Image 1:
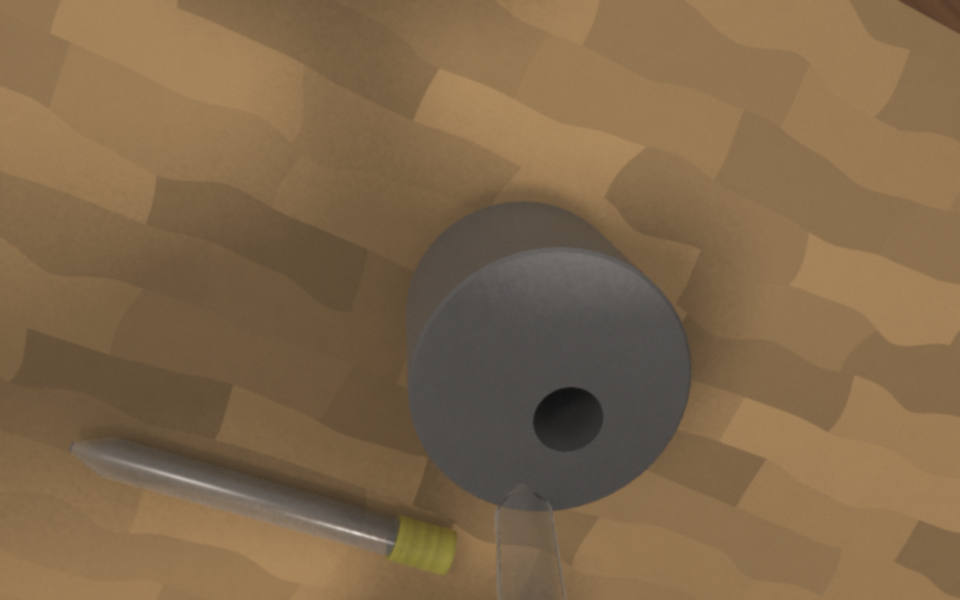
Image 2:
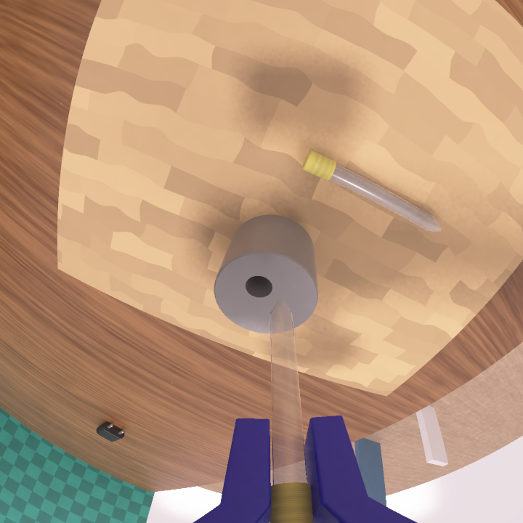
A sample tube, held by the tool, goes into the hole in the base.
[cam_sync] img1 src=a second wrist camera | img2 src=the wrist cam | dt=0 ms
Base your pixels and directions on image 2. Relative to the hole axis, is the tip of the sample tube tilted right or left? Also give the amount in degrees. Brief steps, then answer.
Tip at x=280, y=301
50 mm back along its center line: x=286, y=412
If it were straight, that would be at x=270, y=410
The difference has a component of 16.9 px right
At about 3.42 px/mm, that's 16.9 / 3.42 = 4.9 mm
Its back end leans asin(4.9 / 50) = 6° that way, so its tip points left
=> Left, 6°

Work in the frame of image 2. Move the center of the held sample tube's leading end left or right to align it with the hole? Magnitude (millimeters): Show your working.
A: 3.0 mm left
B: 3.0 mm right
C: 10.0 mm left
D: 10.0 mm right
Tip at x=280, y=301, hole at x=258, y=287
Gap along the axis ≈ 15.0 mm
Pushed straight in, it lands at x=281, y=280
Its miss has a component of 22.0 px right
Scale that way ≈ 2.19 px/mm
Offset = 22.0 / 2.19 = 10.0 mm
=> C

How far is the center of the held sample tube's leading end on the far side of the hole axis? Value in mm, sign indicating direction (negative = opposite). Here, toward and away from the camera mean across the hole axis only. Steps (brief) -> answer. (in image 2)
Image 2: tip at x=280, y=301, hole at x=258, y=287
Image 1: tip at x=521, y=490, hole at x=568, y=419
Let g be the gap along the axis, d the offset away from image 2's camera, and s the offset to the right in image 2
s ≈ 10.0 mm
In image 2 it looks 4.4 mm out along the axis: 0.61 g + 0.79 d - 0.05 s = 4.4
In image 1 it looks 7.1 mm out along the axis: 0.48 g - 0.76 d - 0.43 s = 7.1
Solving: g = 15.1 mm, d = -5.5 mm
=> -5.5

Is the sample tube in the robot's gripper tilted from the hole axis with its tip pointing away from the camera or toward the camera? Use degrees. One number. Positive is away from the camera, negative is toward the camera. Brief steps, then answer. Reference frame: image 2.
If it were straight, the sample tube would be seen about 40° from end-on
It's seen about 42° from end-on
Its back end leans 42 - 40 = 2° away from the camera, so its tip points toward the camera
=> -2
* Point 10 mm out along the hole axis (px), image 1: x=580, y=447
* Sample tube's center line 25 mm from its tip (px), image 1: x=531, y=589
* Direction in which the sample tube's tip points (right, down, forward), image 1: [0.00, -0.28, 0.96]
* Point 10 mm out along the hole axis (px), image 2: x=256, y=300
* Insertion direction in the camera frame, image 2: [0.10, -0.53, 0.84]
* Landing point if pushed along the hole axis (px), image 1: x=508, y=445
